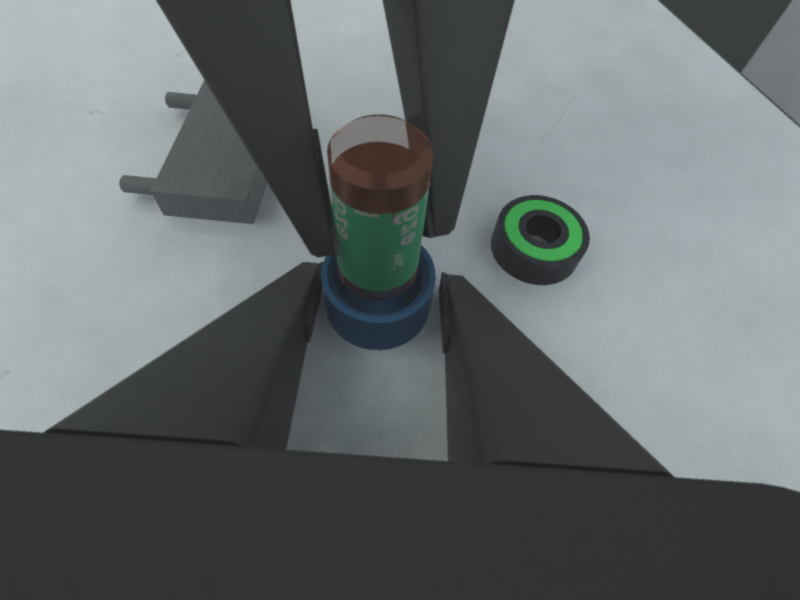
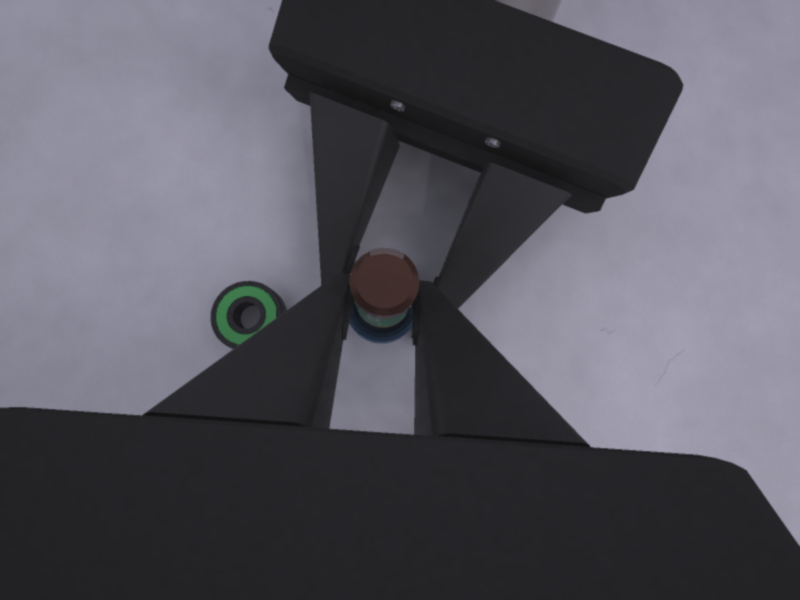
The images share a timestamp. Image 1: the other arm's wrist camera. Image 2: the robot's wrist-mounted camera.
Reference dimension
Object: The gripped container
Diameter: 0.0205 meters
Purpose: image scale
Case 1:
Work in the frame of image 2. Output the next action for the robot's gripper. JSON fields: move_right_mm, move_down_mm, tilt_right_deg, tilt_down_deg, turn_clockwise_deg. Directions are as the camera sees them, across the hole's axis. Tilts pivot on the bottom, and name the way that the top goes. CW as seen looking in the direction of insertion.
{"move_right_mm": -0.3, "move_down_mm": 0.0, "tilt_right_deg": 0, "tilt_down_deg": 0, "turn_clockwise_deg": 0}
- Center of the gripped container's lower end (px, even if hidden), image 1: (377, 271)
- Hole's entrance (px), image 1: (378, 272)
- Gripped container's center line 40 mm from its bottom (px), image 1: (380, 153)
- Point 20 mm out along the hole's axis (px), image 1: (380, 223)
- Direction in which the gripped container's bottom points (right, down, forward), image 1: [-0.05, 0.53, 0.85]
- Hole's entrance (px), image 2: (382, 302)
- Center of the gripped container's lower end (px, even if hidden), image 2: (382, 302)
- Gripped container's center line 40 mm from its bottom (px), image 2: (384, 281)
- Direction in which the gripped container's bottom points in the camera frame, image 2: [-0.05, 0.16, 0.99]
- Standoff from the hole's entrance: 0.9 mm
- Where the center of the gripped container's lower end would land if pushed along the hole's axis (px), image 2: (382, 302)
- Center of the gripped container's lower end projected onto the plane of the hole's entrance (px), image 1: (377, 272)
